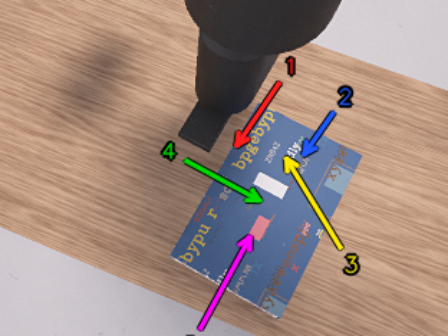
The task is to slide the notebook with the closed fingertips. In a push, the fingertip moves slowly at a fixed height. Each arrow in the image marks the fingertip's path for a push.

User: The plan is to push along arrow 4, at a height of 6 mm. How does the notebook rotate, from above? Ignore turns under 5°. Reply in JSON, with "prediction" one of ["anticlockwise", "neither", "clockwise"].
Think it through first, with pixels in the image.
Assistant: The push goes from (186, 160) to (259, 200).
In the image, it goes mostly right.
The center of mass is at (267, 205).
The push's line passes through the center of mass.
Pushing right, through the center of mass, slides it with almost no turn.
Answer: {"prediction": "neither"}
